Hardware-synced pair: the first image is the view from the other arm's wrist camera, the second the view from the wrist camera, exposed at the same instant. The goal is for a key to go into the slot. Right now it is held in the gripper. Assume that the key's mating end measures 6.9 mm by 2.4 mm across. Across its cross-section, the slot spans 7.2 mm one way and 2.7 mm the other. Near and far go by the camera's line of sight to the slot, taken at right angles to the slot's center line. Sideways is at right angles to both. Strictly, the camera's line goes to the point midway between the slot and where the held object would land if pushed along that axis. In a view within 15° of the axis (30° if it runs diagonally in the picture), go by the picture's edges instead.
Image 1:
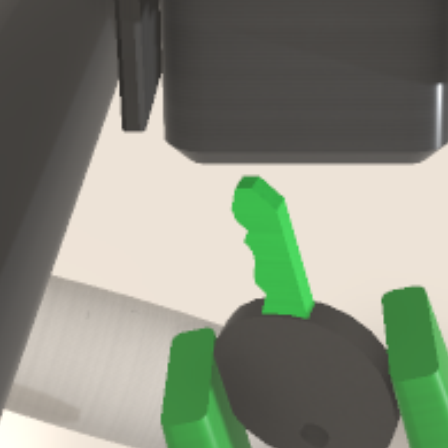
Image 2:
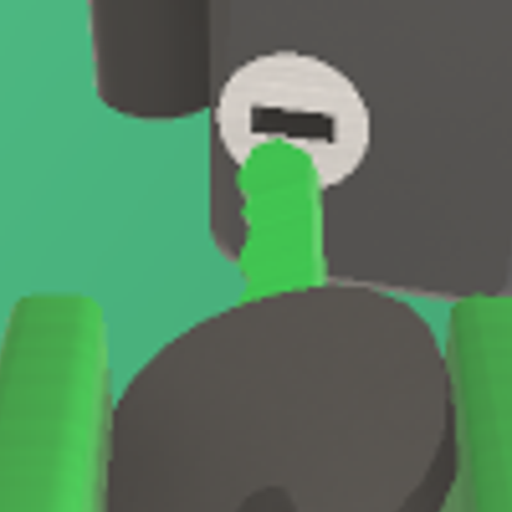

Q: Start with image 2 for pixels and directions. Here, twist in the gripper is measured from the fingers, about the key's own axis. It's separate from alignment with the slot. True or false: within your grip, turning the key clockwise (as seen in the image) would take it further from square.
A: False

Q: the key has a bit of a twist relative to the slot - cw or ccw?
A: ccw

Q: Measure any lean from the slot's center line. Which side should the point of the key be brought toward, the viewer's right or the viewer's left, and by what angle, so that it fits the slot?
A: The viewer's right, 15°

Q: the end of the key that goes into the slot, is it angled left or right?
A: left

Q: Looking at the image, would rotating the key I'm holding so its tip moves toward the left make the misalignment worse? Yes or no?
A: Yes

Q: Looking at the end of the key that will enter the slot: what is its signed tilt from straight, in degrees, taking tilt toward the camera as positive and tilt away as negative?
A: 3°

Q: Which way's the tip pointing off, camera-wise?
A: Toward the camera.

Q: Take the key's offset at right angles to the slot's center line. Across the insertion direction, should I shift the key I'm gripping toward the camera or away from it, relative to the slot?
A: I should shift it away from the camera.

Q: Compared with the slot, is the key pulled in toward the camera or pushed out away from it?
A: Pulled in

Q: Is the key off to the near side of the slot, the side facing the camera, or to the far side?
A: near
